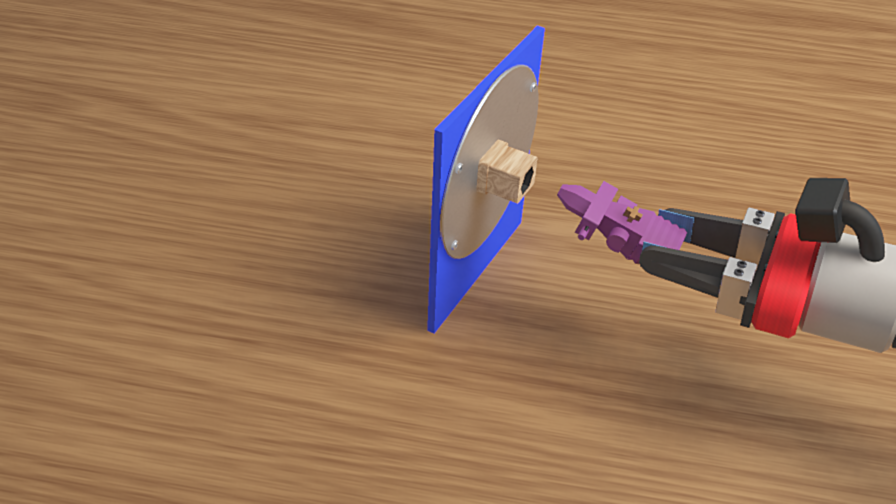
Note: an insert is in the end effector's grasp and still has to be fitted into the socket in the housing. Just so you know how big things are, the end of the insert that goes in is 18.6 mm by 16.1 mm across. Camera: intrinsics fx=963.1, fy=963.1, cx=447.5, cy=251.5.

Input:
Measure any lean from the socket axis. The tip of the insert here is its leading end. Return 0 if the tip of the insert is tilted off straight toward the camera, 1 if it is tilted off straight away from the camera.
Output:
0

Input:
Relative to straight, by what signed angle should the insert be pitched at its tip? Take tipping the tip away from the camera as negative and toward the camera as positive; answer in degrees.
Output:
-13.2°

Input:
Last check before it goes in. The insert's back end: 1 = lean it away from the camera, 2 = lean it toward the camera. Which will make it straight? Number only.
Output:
2

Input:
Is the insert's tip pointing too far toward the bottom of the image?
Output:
No

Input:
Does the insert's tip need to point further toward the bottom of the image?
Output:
Yes

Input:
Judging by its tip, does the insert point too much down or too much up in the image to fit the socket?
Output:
up

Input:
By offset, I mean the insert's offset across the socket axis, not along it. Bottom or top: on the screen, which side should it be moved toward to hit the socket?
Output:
bottom
